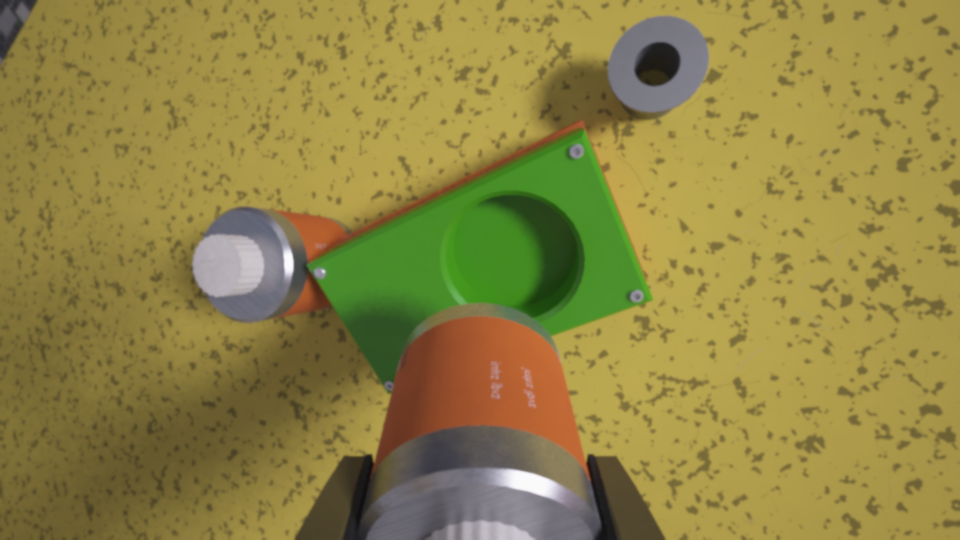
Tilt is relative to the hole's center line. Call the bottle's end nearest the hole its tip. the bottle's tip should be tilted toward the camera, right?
no
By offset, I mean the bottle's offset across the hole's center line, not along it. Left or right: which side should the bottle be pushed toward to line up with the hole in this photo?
right
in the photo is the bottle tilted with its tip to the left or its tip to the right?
left
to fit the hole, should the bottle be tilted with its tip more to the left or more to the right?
right
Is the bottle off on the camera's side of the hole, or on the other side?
the other side
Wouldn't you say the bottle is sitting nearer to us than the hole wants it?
No
